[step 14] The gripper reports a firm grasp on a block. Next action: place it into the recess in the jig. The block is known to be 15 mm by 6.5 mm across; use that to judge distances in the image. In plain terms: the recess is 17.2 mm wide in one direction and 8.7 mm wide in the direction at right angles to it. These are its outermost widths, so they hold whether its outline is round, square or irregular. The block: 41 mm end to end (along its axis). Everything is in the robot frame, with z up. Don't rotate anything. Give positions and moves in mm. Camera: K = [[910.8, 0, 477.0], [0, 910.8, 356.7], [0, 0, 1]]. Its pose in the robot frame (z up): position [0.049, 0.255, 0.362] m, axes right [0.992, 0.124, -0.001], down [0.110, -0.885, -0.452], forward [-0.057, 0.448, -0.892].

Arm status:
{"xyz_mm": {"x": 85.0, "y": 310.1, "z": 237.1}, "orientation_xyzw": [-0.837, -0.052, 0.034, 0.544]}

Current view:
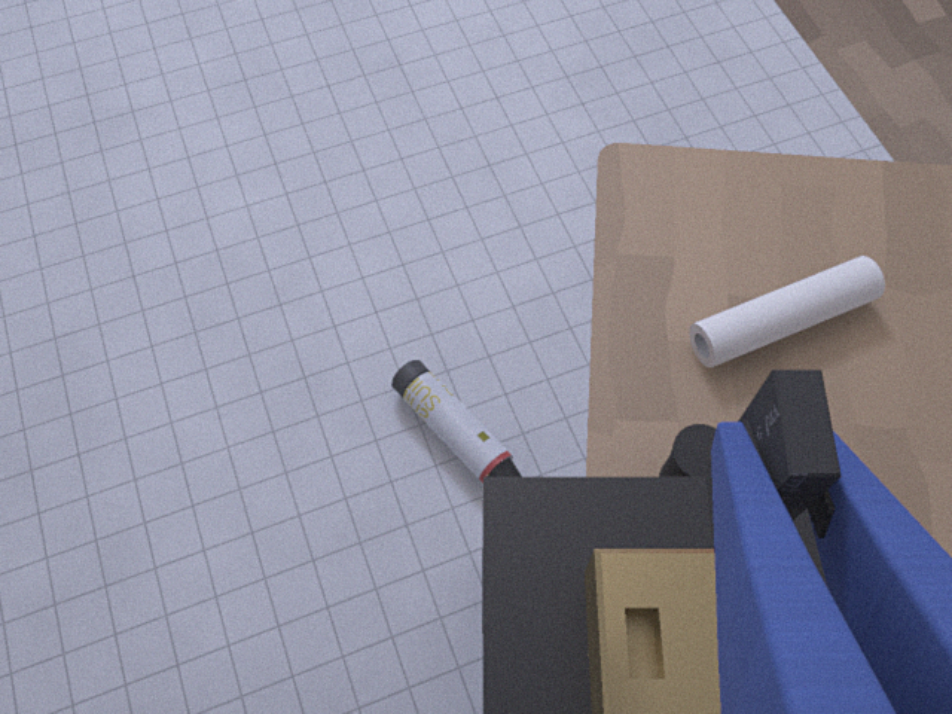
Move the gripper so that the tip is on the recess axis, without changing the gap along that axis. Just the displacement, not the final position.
{"x": 0.0, "y": -7.1, "z": 0.0}

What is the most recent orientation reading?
[-0.837, -0.052, 0.034, 0.544]
